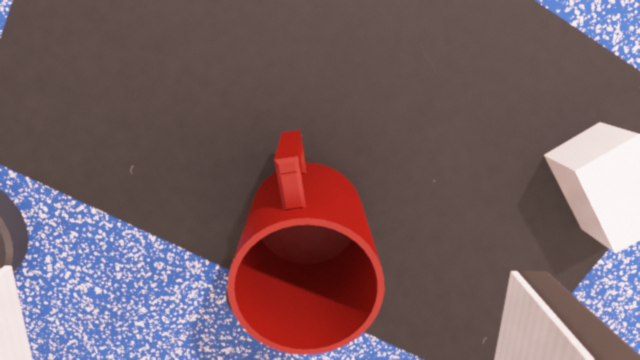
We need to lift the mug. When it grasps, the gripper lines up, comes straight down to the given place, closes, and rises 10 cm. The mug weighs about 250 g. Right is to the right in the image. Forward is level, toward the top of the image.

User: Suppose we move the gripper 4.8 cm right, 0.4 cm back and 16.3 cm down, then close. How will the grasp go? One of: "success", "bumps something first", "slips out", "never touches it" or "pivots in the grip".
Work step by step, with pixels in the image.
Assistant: Open fingertips: (288, 145) and (464, 148)
Their height above the table: 5.4 cm
Way in: a finger hits the mug at (285, 172).
Answer: bumps something first

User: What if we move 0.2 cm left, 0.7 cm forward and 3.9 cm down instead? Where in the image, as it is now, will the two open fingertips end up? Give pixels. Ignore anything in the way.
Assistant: (93, 212) and (441, 217)

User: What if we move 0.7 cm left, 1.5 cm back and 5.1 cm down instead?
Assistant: (106, 261) and (410, 265)
